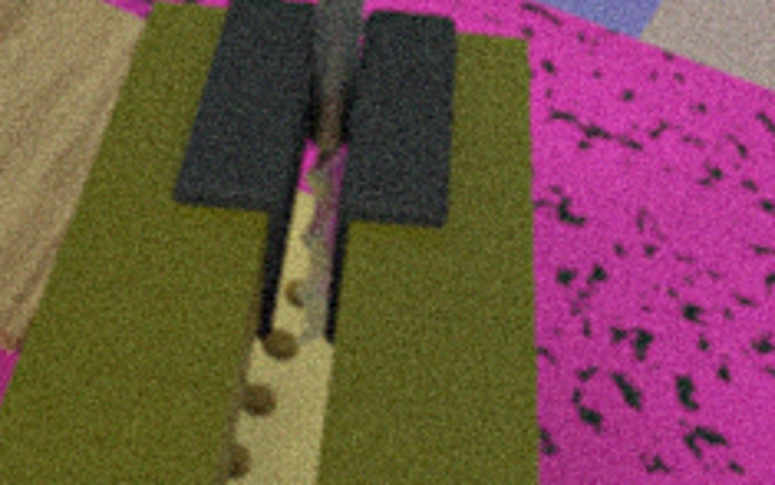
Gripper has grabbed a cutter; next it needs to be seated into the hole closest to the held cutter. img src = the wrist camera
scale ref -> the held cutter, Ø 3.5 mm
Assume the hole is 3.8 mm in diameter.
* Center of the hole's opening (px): (280, 344)
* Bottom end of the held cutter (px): (312, 332)
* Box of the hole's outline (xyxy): [260, 328, 299, 361]
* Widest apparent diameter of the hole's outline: 41 px
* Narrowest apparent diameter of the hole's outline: 31 px
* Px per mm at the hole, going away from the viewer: 8.3
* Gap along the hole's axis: 3.8 mm
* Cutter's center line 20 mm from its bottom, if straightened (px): (385, 171)
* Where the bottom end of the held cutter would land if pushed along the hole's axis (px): (298, 361)
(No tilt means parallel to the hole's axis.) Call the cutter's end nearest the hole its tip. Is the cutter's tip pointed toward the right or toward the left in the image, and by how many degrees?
Toward the right, 10.3°
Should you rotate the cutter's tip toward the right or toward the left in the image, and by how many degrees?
Toward the left, 10.3°
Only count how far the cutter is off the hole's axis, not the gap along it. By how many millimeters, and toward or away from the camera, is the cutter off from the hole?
0.9 mm toward the camera.
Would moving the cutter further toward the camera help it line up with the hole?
No
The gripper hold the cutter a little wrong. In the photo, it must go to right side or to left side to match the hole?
Left side
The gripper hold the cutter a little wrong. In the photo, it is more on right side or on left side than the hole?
Right side
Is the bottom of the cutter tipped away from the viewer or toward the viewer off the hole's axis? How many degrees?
17.6 degrees away
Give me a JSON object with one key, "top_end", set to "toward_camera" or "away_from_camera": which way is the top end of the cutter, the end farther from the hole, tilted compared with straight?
{"top_end": "toward_camera"}
